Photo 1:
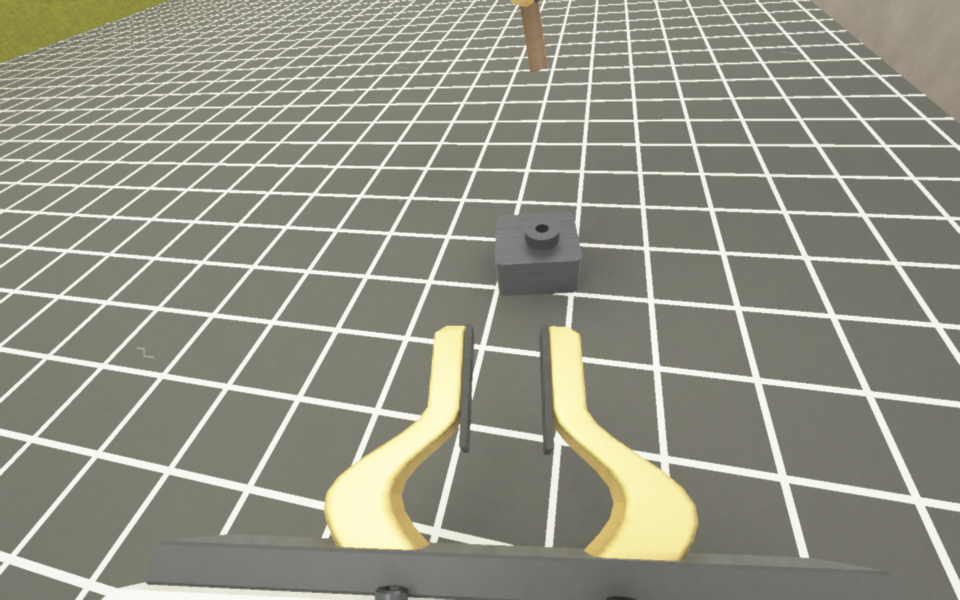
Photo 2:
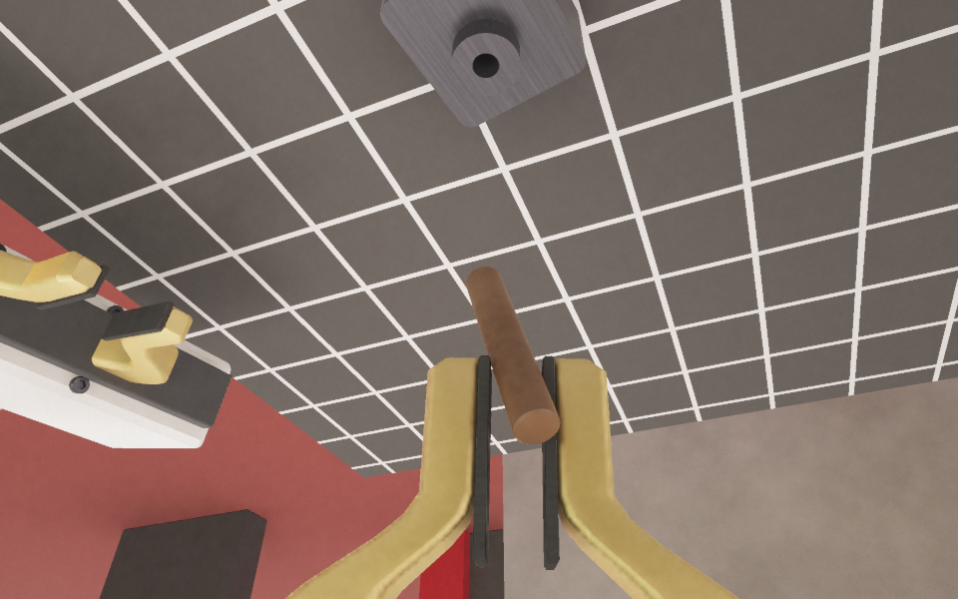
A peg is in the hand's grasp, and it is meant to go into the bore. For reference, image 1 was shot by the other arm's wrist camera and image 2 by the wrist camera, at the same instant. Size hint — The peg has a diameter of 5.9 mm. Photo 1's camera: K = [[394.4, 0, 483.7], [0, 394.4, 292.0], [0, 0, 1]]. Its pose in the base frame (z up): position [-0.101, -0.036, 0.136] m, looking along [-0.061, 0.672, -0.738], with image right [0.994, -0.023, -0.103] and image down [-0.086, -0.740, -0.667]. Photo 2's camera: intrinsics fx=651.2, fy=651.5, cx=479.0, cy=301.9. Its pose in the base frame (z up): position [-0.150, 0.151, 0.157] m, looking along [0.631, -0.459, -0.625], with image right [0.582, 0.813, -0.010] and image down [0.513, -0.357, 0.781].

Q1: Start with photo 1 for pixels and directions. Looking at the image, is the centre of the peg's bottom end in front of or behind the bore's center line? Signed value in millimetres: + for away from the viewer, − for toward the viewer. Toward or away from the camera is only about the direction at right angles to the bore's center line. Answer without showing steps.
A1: 1

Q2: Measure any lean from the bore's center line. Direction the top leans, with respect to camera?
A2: Away from the camera.

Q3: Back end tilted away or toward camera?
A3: away

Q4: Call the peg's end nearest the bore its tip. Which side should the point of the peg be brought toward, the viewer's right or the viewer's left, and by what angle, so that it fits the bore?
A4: The viewer's left, 9.1°
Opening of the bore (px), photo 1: (542, 228)
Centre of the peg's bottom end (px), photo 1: (538, 70)
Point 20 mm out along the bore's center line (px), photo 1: (542, 190)
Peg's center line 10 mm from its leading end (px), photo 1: (533, 34)
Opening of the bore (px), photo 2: (485, 65)
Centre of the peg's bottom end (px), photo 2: (483, 281)
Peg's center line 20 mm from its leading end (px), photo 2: (511, 357)
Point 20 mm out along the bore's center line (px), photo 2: (485, 119)
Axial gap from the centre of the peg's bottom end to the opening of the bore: 65 mm
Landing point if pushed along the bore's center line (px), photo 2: (485, 60)
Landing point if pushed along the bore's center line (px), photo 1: (539, 227)

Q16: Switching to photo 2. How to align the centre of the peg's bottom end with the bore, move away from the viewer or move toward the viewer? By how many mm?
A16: 1 mm away

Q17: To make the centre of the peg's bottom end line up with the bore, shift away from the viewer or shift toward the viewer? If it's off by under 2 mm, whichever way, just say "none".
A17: none
